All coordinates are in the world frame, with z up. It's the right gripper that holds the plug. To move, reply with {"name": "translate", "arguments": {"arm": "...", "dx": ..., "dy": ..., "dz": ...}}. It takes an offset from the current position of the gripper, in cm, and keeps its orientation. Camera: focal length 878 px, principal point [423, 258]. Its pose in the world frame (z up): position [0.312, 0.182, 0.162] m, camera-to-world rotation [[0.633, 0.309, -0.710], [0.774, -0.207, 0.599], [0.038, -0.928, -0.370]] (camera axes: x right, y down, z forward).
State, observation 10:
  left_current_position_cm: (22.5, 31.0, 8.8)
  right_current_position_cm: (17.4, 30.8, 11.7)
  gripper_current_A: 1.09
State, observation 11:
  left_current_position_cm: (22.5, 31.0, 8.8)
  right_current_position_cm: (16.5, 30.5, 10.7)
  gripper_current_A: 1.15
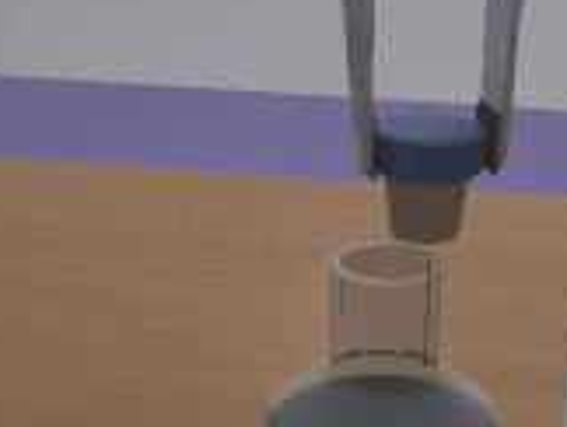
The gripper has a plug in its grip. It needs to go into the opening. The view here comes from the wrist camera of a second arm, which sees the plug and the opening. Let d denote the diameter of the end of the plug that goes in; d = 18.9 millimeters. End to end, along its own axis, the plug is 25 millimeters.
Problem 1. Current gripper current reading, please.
1.15 A
